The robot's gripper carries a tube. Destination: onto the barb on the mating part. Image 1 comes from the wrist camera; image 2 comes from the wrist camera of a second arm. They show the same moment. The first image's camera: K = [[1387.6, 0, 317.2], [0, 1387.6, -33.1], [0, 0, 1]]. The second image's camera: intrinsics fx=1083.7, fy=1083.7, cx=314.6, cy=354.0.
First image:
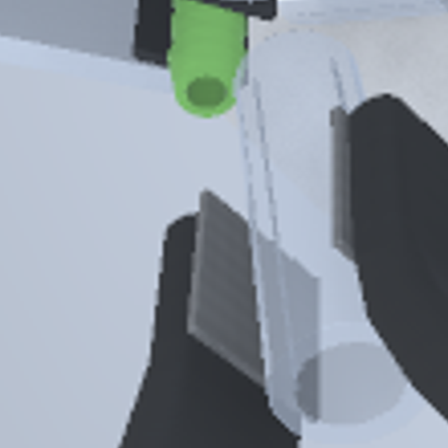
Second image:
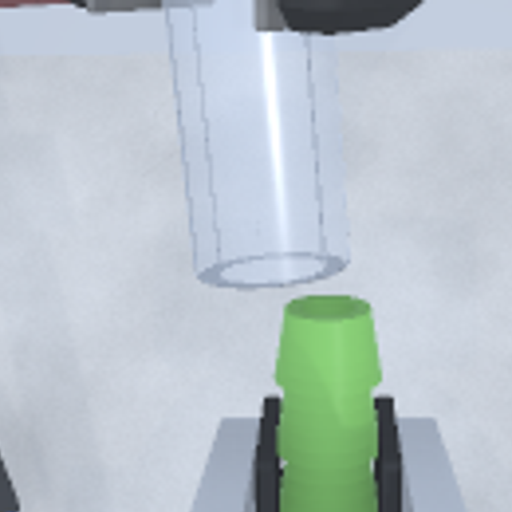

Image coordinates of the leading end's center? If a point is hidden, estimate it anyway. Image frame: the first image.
[297, 82]
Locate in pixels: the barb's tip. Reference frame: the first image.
[206, 92]
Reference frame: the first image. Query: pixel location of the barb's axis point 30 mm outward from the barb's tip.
[201, 284]
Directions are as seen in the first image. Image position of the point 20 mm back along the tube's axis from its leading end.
[317, 194]
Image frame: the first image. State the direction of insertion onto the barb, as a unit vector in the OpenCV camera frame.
[-0.05, -0.54, 0.84]
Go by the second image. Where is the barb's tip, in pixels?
[328, 307]
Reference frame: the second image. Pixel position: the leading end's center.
[273, 269]
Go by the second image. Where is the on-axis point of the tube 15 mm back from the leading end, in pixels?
[257, 103]
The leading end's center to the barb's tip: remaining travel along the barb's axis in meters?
0.0007 m
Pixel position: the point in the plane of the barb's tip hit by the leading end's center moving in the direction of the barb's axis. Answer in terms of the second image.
[273, 277]
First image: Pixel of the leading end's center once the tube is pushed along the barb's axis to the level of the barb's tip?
[296, 78]
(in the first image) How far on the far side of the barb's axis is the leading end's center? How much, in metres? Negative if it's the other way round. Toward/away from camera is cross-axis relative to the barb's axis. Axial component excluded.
-0.0017
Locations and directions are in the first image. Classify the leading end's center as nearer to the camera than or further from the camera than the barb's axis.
Nearer
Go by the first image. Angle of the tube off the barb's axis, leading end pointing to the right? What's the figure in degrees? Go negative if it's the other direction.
-4
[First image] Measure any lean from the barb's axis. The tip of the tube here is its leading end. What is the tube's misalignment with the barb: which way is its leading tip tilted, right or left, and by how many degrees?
Left, 4 degrees
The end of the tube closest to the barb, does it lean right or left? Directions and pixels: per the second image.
It leans right.
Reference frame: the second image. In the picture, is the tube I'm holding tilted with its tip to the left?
No
